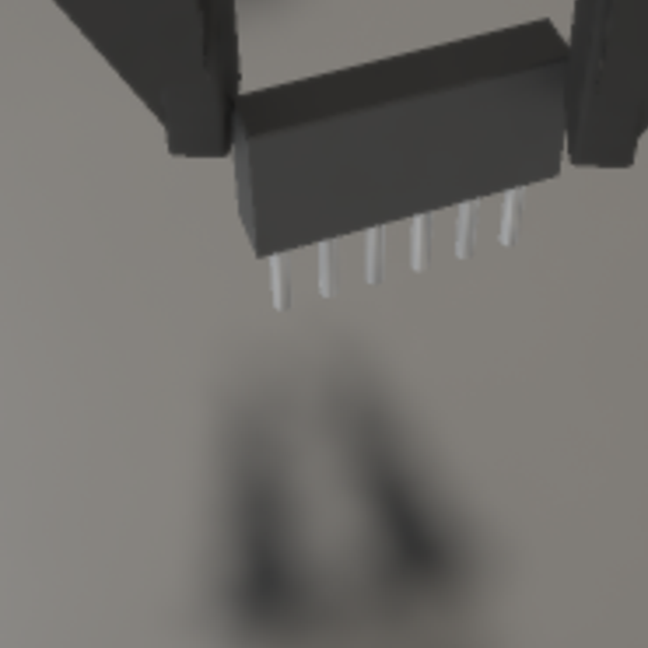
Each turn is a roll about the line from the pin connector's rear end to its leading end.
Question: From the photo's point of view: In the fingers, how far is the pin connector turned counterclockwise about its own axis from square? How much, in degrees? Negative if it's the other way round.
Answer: +22.4
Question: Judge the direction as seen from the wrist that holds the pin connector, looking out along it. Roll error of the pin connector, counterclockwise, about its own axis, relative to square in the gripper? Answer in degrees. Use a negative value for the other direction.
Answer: +22.4
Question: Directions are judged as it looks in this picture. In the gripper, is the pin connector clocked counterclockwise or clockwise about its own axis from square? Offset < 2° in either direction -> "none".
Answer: Counterclockwise
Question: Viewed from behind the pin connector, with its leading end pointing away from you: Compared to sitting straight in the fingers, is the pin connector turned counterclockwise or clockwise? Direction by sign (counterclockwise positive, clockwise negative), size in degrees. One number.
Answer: +22.4
